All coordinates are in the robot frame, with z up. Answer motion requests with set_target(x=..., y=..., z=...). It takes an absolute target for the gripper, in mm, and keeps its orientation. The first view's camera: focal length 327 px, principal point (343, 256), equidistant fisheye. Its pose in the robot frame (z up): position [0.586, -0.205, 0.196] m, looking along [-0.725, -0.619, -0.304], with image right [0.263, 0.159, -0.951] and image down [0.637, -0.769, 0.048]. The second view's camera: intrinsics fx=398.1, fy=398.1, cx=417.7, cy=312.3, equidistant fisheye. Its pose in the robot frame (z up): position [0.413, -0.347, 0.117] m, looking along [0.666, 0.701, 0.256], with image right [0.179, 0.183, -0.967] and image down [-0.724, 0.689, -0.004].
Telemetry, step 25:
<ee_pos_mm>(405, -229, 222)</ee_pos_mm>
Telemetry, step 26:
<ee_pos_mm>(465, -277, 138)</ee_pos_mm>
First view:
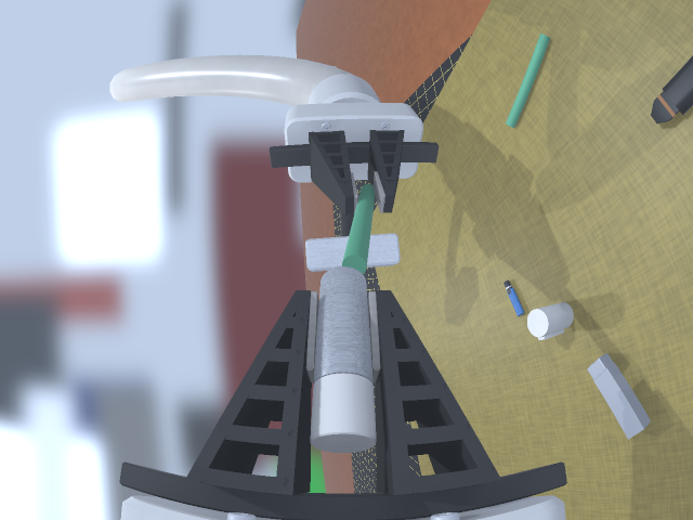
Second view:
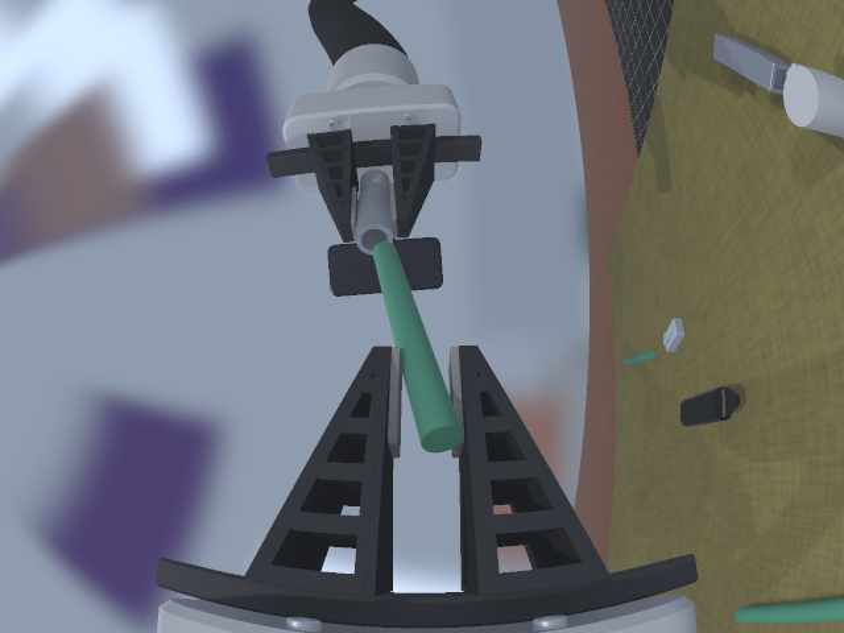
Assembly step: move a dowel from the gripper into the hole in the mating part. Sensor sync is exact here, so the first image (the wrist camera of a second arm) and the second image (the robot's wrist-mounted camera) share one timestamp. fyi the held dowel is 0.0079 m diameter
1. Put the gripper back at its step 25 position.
set_target(x=405, y=-229, z=222)
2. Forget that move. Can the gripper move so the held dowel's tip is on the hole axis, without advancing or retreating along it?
set_target(x=464, y=-276, z=141)
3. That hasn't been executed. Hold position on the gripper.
set_target(x=465, y=-277, z=138)
